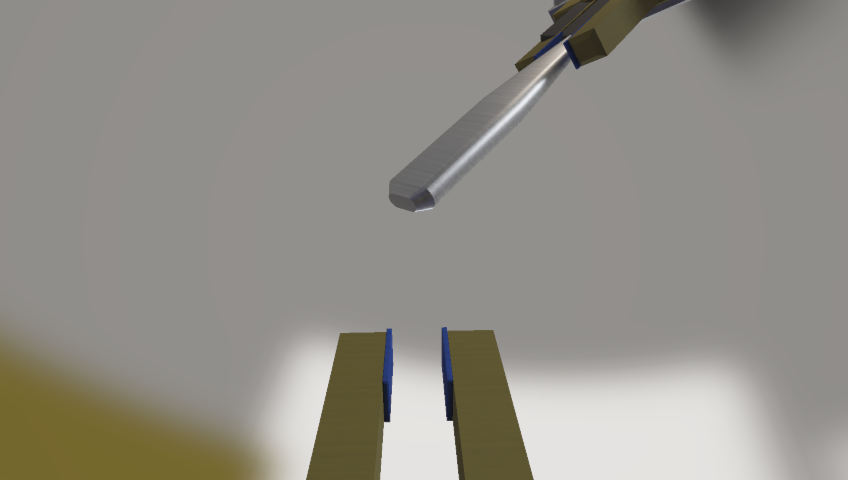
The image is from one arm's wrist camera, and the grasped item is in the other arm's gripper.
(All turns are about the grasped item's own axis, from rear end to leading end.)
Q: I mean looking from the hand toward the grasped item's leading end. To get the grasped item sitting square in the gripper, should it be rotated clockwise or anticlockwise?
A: clockwise
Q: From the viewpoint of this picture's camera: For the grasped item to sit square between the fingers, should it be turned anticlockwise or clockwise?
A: anticlockwise
